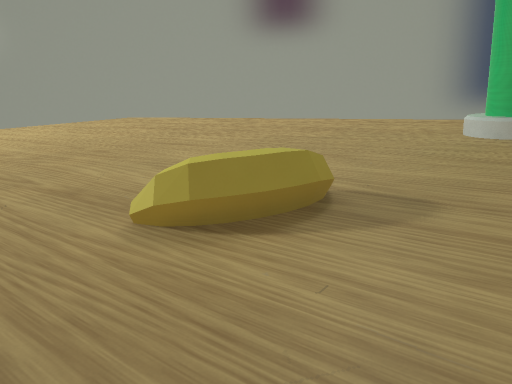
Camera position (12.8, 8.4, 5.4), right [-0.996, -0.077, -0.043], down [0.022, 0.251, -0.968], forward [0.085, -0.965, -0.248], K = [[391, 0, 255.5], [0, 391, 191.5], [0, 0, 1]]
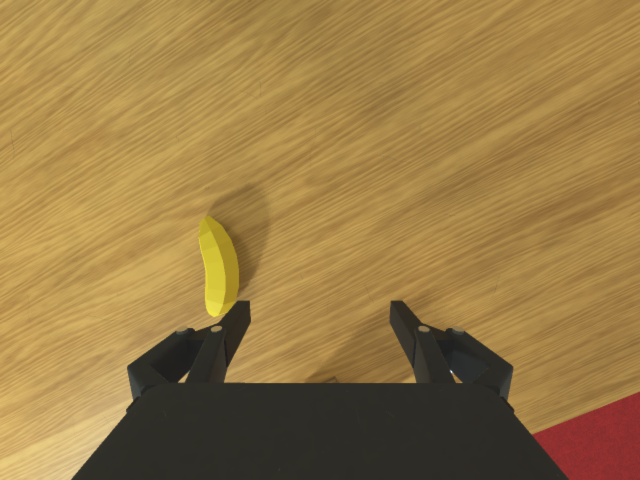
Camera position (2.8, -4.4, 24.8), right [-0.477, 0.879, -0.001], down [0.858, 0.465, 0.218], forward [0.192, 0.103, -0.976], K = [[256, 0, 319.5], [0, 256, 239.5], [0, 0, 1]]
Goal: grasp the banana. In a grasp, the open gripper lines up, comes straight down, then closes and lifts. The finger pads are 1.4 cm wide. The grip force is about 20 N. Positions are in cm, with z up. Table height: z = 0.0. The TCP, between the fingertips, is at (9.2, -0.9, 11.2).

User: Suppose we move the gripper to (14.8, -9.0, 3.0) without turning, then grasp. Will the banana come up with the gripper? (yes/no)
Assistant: no

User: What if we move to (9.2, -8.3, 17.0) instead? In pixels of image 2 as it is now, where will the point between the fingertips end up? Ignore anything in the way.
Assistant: (124, 299)

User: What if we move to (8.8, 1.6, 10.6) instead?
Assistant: (358, 319)

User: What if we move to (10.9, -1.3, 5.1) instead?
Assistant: (306, 290)
